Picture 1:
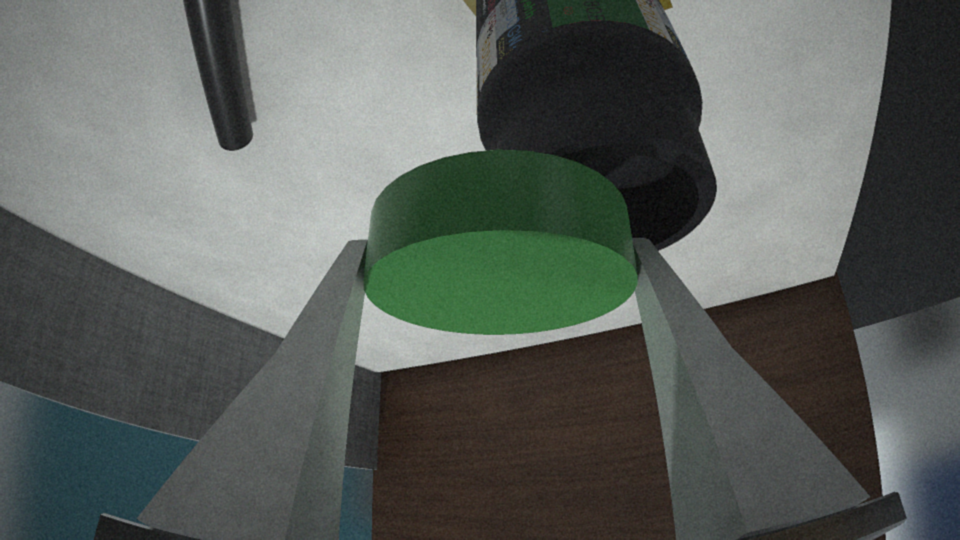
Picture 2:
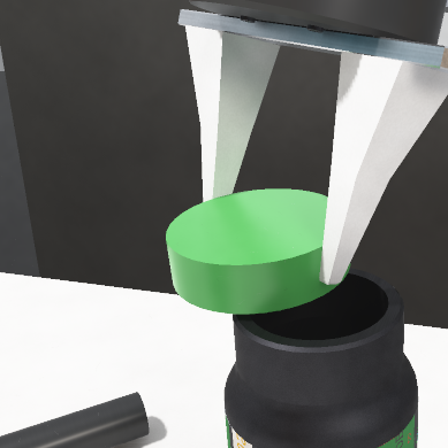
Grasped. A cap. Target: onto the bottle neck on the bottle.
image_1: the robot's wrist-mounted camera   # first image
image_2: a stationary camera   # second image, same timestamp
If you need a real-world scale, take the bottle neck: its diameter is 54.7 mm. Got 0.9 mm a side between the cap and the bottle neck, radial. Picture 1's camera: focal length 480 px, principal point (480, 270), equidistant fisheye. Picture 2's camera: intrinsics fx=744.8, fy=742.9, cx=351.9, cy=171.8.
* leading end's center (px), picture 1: (499, 228)
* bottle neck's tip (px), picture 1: (610, 214)
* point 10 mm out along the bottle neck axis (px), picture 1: (616, 250)
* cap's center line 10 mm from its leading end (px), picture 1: (500, 267)
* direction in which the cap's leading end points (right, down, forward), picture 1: [0.00, -0.91, 0.41]
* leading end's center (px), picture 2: (262, 267)
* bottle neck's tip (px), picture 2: (318, 302)
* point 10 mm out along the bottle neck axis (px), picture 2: (317, 274)
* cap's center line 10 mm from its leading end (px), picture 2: (259, 241)
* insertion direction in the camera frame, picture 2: [0.02, 0.94, 0.33]
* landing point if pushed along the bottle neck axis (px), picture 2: (263, 276)
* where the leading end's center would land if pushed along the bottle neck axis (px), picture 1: (498, 217)

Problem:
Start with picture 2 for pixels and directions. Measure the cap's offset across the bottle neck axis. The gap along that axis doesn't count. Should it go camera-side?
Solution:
Yes.

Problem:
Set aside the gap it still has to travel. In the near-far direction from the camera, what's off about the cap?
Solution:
It's too far from the camera.

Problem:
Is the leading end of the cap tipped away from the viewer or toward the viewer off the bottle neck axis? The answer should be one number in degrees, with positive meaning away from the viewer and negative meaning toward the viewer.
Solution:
1

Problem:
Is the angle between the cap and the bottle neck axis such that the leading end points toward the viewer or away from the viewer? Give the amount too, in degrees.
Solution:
away, 1 deg

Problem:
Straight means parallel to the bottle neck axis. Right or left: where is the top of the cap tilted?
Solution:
left

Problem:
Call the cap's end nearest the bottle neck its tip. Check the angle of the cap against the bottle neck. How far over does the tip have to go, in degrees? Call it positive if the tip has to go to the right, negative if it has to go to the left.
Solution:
-2°
